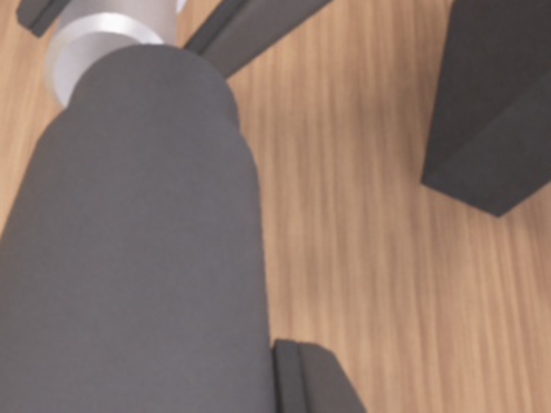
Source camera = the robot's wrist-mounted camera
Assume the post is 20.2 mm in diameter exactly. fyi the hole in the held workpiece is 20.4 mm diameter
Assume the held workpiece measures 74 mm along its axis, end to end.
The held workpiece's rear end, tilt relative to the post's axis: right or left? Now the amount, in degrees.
Left, 1°
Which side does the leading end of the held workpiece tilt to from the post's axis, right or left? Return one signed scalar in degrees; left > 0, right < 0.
-1
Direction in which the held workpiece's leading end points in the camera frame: [-0.01, -0.39, 0.92]
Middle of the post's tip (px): (107, 79)
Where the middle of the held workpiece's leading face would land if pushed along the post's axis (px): (156, 90)
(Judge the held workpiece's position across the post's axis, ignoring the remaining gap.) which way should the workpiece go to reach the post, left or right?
left
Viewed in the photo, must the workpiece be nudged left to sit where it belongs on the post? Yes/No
Yes
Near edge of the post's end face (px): (114, 30)
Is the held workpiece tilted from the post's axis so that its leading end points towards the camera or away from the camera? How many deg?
0°
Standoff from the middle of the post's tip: 10 mm
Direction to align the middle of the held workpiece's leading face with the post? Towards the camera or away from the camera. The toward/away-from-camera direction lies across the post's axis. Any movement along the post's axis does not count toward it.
Towards
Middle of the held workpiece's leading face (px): (153, 121)
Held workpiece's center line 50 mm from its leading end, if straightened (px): (130, 369)
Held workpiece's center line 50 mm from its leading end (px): (117, 365)
